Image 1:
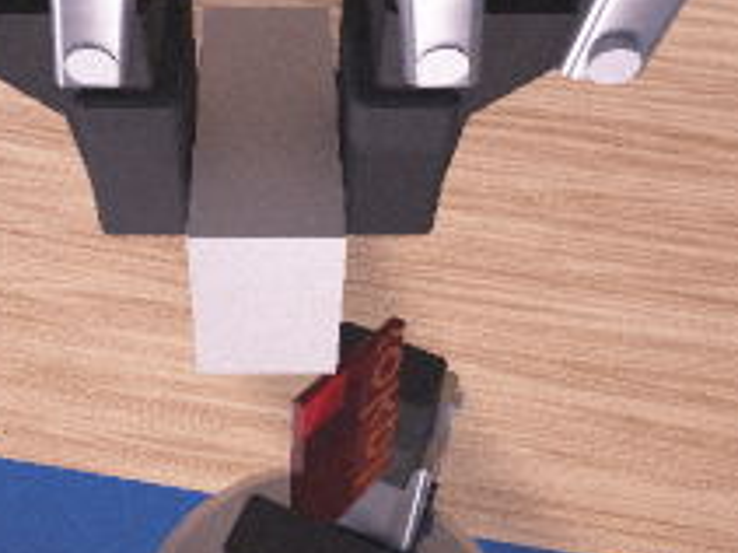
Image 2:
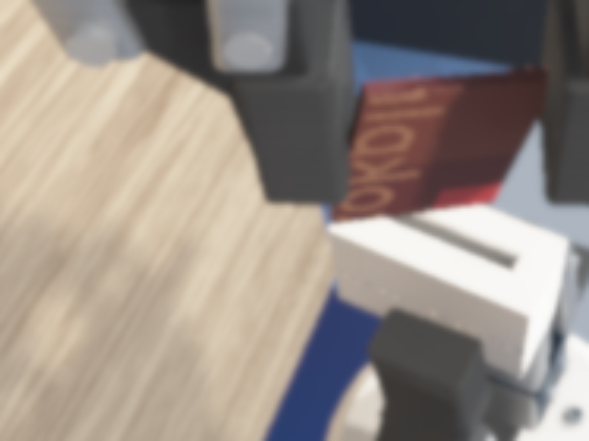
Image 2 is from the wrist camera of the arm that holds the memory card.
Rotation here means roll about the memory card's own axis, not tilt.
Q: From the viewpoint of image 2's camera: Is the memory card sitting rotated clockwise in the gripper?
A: no
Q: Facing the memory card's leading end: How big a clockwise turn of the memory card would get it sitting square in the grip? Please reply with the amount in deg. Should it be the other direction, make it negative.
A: -15
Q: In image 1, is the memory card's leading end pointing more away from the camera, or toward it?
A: toward
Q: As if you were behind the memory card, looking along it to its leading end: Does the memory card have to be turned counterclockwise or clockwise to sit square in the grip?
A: clockwise
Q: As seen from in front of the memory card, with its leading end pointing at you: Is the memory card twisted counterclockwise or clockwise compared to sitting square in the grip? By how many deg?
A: clockwise, 15 degrees
